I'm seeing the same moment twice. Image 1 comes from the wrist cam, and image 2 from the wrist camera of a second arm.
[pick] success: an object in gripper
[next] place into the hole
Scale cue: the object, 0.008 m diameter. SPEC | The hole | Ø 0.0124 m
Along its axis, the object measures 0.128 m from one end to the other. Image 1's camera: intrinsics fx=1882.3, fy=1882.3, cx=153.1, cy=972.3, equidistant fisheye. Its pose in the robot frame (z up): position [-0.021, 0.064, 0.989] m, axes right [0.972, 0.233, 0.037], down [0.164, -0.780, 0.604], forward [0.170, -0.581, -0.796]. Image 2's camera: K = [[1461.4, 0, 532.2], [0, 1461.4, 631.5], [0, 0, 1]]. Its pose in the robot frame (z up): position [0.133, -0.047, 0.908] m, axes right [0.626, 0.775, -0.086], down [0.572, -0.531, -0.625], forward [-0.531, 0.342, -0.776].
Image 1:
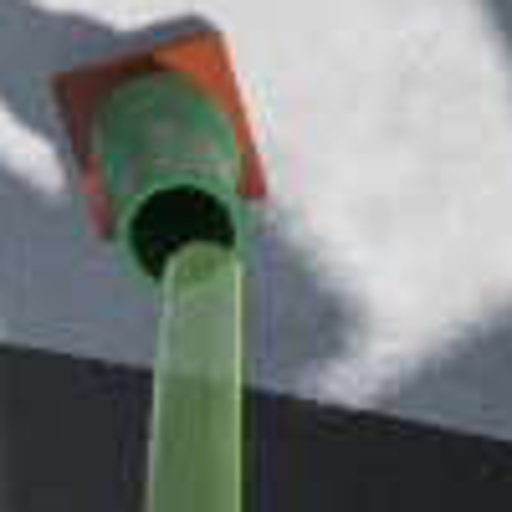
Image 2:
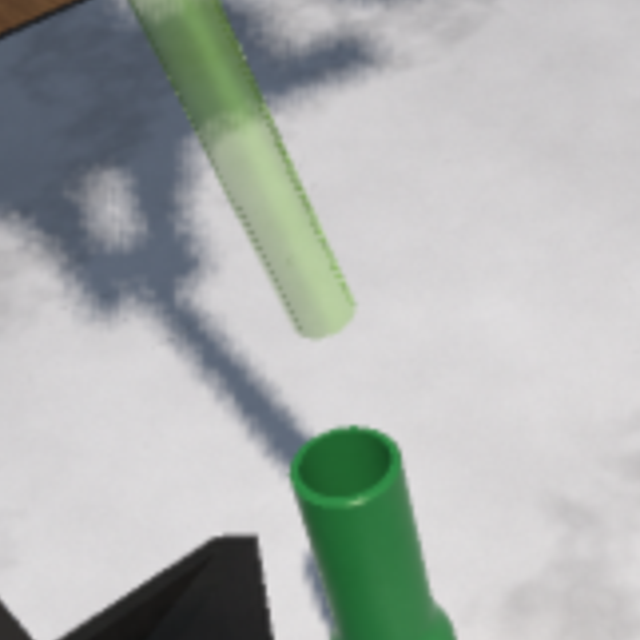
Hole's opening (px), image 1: (181, 236)
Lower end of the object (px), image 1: (203, 277)
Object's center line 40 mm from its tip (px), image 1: (194, 468)
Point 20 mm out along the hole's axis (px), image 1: (190, 283)
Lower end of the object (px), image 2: (324, 314)
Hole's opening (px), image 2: (344, 463)
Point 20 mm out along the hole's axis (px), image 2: (314, 345)
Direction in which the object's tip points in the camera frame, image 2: [0.23, 0.56, 0.80]
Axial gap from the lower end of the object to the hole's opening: 23.9 mm
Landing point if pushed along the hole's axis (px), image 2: (359, 458)
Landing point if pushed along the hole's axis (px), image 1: (190, 221)
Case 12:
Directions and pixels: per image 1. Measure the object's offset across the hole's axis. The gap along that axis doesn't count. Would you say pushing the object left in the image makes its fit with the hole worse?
No
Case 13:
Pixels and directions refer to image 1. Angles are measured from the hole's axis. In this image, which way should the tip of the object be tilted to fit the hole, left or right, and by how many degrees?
Left, 4 degrees
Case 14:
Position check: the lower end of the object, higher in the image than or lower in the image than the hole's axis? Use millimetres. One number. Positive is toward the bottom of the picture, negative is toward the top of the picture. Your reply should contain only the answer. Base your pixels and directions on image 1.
-1.8
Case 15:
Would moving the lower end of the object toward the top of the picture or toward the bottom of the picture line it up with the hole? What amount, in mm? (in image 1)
Down, 1.8 mm
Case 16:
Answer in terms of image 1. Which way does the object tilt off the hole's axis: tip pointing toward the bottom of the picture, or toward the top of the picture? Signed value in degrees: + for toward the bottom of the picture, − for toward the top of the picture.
-8
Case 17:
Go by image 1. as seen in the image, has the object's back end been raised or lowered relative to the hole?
it's been lowered.
